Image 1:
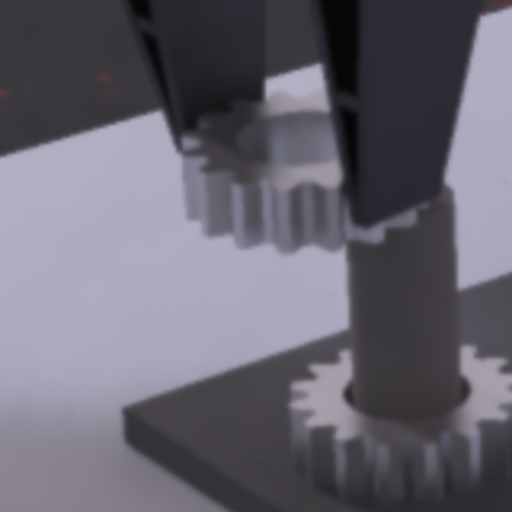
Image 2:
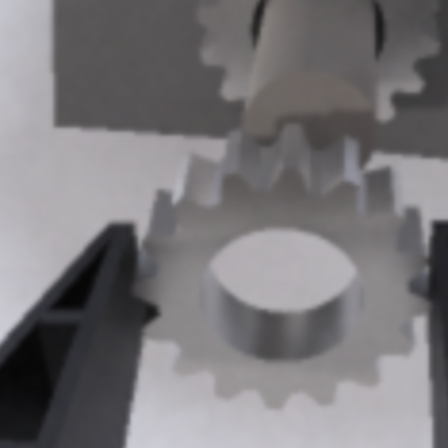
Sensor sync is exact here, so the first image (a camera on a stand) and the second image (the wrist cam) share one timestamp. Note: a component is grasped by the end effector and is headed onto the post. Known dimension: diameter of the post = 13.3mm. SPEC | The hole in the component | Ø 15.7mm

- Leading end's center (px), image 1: x=307, y=201
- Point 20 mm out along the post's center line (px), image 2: x=300, y=246
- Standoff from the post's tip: 2 mm
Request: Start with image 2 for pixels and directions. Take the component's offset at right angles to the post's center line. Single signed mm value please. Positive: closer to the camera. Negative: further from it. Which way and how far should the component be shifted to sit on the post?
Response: 12
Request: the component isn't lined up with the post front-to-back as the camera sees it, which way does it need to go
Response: forward, toward the camera
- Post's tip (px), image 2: x=309, y=132
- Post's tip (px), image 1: x=399, y=197
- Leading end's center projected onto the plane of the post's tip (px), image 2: x=285, y=236
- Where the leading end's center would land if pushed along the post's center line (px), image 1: x=308, y=220
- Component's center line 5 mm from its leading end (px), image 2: x=282, y=279
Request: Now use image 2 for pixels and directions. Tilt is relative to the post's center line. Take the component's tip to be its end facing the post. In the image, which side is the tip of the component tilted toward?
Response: Left
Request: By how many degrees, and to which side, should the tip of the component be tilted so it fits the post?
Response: 2° to the right
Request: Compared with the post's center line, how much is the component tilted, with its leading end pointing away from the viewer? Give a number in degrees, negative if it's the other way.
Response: -1
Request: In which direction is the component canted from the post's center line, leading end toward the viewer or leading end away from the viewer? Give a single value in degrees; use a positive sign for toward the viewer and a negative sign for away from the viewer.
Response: 1
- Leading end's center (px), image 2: x=284, y=249
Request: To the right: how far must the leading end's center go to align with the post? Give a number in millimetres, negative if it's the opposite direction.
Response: 1
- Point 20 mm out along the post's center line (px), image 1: x=392, y=39
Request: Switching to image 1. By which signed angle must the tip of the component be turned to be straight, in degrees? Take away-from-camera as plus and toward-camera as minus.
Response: -2°
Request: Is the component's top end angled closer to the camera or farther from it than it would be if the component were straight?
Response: It's angled closer to the camera.
